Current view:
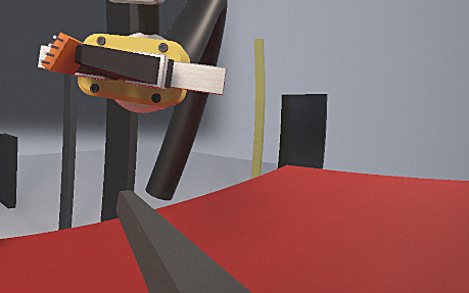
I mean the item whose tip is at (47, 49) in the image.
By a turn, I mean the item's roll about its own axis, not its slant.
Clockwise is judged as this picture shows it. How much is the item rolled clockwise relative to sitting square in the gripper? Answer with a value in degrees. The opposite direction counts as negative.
24
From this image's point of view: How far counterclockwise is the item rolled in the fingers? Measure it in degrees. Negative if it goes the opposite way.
-24
